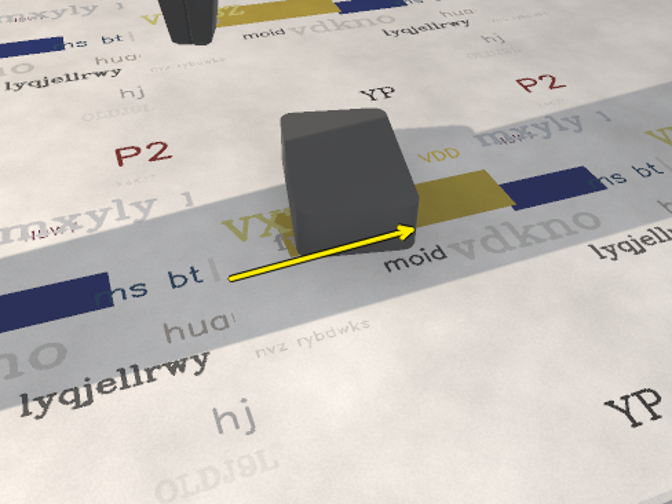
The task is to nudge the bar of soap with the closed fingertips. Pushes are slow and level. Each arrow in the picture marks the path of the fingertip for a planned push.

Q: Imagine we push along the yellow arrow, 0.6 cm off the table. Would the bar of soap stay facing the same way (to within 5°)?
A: No.
